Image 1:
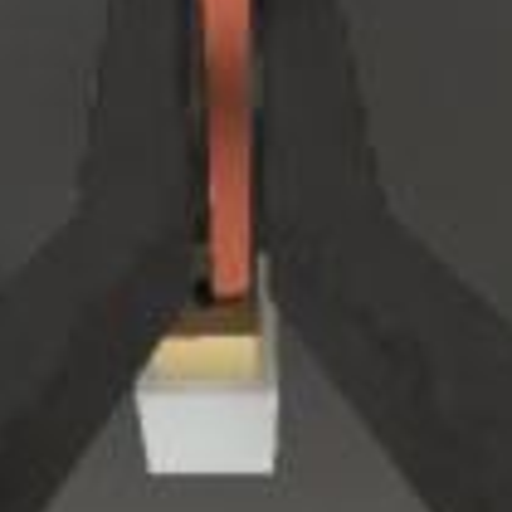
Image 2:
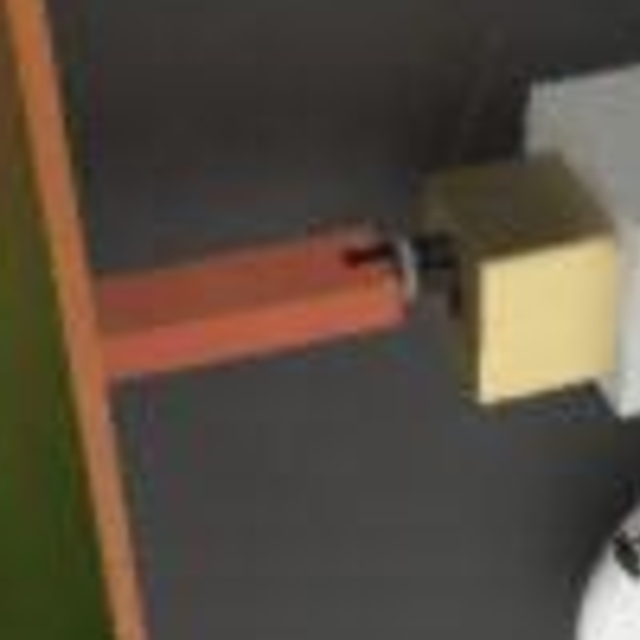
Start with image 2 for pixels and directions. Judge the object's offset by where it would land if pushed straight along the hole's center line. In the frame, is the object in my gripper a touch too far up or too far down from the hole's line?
up
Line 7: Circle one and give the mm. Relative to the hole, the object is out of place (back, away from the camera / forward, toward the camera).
Forward, toward the camera, 2 mm
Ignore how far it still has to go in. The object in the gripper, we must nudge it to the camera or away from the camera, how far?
Away from the camera, 2 mm.
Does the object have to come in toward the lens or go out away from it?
out
